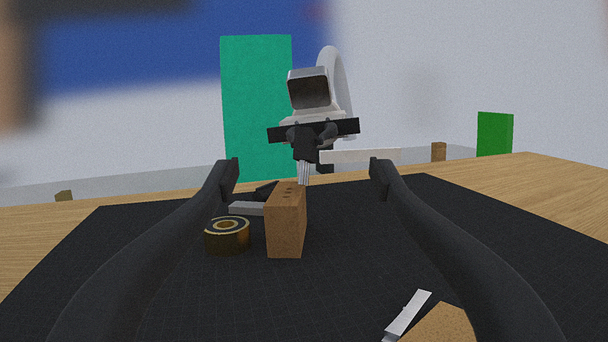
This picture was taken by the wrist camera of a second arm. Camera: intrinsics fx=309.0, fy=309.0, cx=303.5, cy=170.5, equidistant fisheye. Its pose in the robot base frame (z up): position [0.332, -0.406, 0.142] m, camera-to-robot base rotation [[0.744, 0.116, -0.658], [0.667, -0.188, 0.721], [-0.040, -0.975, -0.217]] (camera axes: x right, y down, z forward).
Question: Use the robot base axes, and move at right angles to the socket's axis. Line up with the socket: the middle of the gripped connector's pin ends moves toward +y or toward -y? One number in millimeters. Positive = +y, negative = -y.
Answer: -5.3
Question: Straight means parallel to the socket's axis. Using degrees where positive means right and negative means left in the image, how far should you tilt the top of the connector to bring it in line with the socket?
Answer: -7°
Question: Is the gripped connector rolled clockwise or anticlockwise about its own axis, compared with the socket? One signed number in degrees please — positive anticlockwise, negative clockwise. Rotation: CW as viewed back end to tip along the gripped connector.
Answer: -6
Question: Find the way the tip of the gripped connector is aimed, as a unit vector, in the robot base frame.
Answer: [0.10, -0.27, -0.96]
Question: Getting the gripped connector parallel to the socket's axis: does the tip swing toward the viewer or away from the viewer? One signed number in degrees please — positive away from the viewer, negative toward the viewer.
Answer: 15
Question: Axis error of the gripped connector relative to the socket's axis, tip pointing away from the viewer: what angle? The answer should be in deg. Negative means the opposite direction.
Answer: -15
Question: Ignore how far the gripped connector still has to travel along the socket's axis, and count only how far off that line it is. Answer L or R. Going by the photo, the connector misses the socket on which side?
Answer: R
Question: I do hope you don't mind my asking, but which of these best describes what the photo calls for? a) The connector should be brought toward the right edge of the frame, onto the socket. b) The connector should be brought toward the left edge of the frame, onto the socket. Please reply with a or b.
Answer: b
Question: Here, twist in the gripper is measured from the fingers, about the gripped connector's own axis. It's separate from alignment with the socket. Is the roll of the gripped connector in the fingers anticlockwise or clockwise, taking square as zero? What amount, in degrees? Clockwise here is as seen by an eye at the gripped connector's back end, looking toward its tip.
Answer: clockwise, 2°
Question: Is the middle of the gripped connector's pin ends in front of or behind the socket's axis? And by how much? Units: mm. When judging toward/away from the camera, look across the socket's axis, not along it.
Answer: Unclear from this view: somewhere between 9.0 mm in front and 4.0 mm behind. A closer look or another angle would help.
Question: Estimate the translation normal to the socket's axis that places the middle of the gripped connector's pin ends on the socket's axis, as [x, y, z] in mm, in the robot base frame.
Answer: [-13.3, -5.3, 0.0]
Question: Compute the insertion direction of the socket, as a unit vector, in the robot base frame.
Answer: [0.00, 0.00, -1.00]
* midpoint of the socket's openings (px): (288, 192)
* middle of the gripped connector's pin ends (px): (303, 184)
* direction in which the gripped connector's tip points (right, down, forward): [-0.07, 1.00, -0.05]
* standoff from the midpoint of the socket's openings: 7.6 mm
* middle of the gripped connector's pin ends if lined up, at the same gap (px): (287, 183)
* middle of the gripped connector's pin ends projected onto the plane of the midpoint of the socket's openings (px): (303, 193)
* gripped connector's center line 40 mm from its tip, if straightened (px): (301, 137)
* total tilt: 17°
